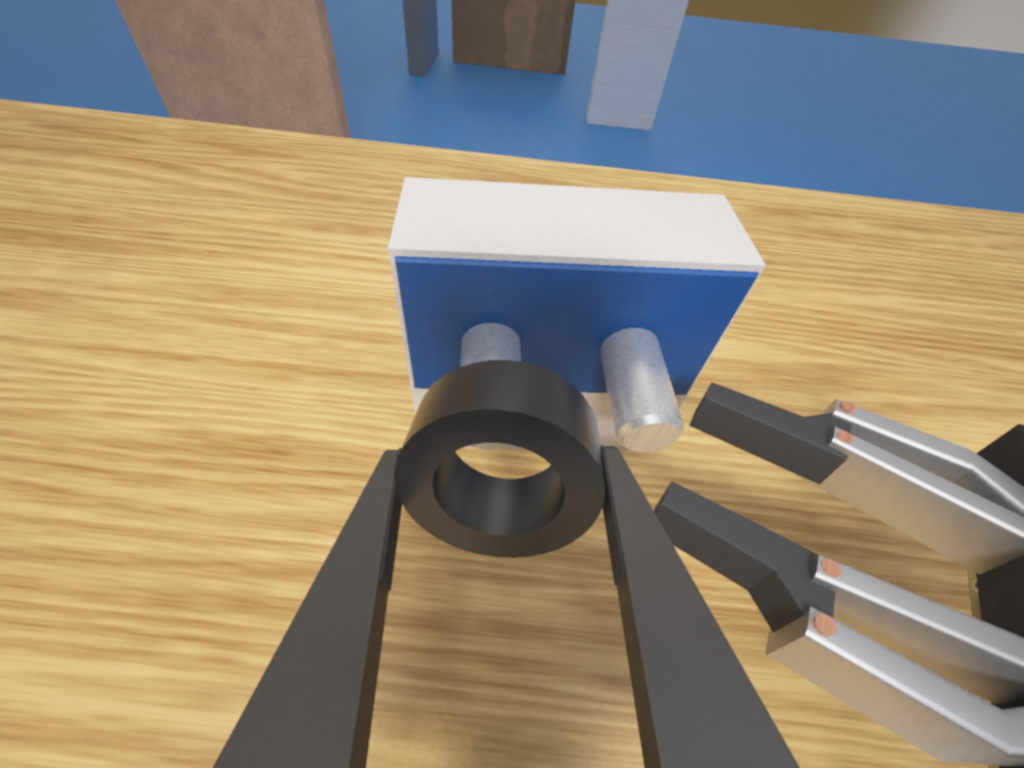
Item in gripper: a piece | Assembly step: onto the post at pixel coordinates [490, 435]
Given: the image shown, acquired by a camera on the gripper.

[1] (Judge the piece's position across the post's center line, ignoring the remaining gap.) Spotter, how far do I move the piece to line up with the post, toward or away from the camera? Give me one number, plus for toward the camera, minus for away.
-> -19 mm
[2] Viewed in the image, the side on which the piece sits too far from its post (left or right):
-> Right
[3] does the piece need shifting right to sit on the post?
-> no
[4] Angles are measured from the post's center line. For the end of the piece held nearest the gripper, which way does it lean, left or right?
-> left
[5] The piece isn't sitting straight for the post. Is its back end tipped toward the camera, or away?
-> Toward
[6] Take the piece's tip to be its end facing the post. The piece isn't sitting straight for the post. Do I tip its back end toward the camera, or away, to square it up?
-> Away
